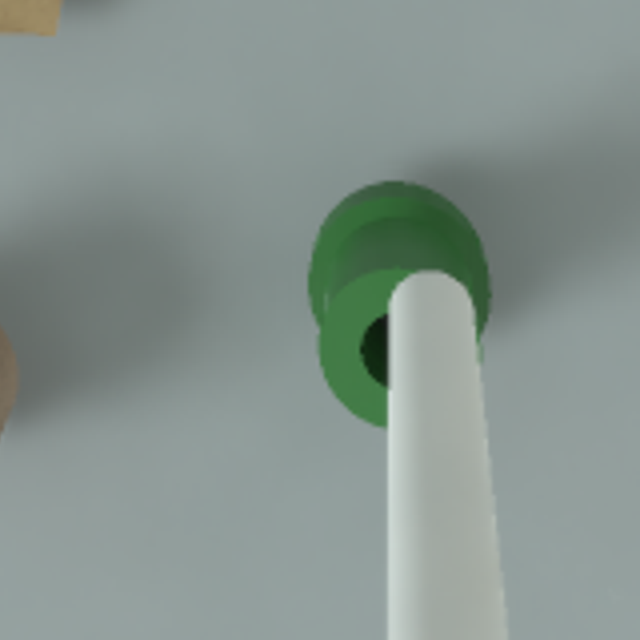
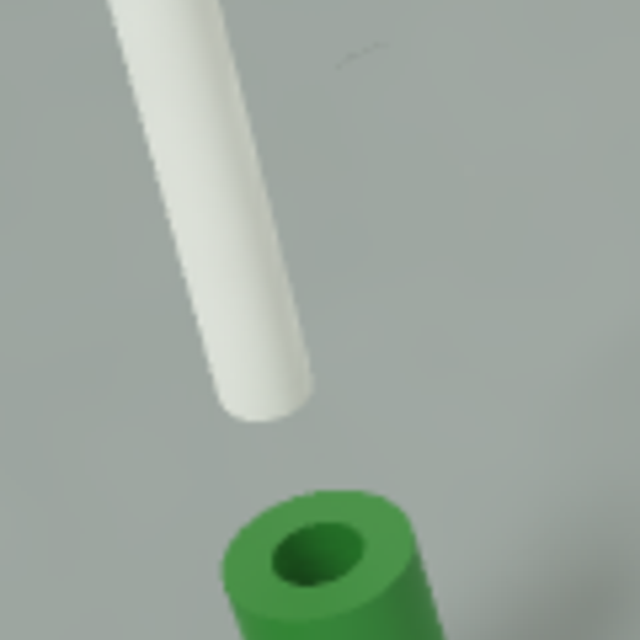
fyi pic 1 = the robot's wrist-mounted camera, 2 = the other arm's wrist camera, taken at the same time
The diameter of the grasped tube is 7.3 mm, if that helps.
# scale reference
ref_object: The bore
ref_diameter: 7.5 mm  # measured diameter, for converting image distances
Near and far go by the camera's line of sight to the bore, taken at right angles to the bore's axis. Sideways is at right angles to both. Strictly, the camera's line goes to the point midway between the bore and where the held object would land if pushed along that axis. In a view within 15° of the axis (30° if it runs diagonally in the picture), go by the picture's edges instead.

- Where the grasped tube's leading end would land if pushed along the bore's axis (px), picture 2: (301, 499)
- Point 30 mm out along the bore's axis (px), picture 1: (401, 452)
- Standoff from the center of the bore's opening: 11.7 mm
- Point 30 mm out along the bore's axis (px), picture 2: (221, 254)
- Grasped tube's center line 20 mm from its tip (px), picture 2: (215, 194)
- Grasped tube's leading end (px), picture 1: (431, 312)
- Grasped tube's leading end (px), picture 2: (265, 388)
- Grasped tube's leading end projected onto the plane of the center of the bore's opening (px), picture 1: (429, 281)
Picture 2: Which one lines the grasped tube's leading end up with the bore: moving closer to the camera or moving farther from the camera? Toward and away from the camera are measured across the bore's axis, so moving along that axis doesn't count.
Closer
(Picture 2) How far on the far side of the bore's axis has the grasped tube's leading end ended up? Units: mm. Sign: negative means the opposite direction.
7.2
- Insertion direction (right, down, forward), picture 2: [0.07, 0.71, 0.70]
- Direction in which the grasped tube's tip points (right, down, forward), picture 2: [0.00, 0.66, 0.75]
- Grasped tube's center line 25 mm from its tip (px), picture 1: (437, 429)
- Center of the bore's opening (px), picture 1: (400, 351)
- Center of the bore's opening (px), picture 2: (318, 553)
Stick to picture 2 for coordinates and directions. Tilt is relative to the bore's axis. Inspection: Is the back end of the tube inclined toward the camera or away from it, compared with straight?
The back end is inclined 5.5° toward the camera.
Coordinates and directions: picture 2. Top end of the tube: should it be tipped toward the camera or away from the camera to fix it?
away
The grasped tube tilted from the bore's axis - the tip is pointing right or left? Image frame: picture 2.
Left
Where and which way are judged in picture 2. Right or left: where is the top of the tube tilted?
right
